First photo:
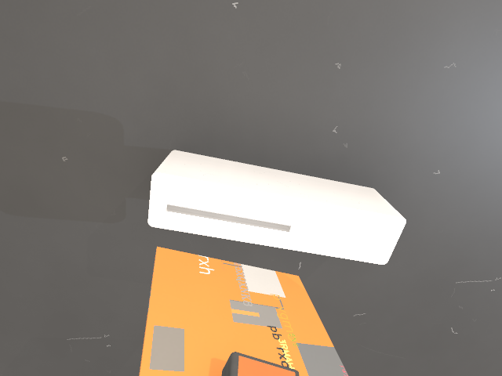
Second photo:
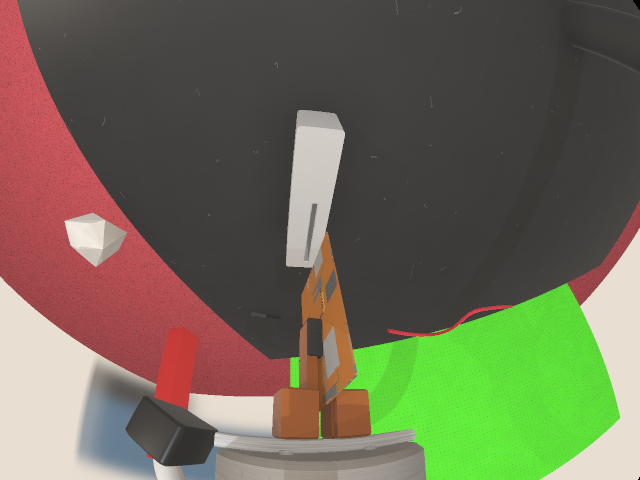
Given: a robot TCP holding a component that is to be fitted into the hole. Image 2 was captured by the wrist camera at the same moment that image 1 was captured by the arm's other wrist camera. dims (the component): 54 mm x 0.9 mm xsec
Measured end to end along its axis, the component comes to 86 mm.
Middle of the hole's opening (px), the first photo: (229, 219)
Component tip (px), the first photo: (233, 263)
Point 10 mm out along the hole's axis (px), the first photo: (228, 230)
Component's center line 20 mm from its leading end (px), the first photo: (242, 304)
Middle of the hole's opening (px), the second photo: (310, 235)
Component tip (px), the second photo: (313, 267)
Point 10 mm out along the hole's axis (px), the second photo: (310, 245)
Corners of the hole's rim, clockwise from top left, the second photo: (312, 204), (317, 204), (308, 261), (304, 261)
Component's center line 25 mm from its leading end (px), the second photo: (316, 296)
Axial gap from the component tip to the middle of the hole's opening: 0.0313 m
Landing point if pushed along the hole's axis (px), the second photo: (311, 233)
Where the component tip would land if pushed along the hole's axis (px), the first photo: (235, 221)
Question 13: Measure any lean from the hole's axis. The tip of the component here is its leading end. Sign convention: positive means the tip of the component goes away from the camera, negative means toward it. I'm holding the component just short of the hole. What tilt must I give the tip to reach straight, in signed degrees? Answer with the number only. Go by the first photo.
2
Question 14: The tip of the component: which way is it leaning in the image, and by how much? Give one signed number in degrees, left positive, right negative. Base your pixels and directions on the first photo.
10°
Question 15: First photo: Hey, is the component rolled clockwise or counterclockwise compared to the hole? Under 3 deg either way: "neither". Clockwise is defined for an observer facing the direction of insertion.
Clockwise
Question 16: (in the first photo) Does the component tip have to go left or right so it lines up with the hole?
Left
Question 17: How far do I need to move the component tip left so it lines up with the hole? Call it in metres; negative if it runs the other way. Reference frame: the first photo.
0.0027
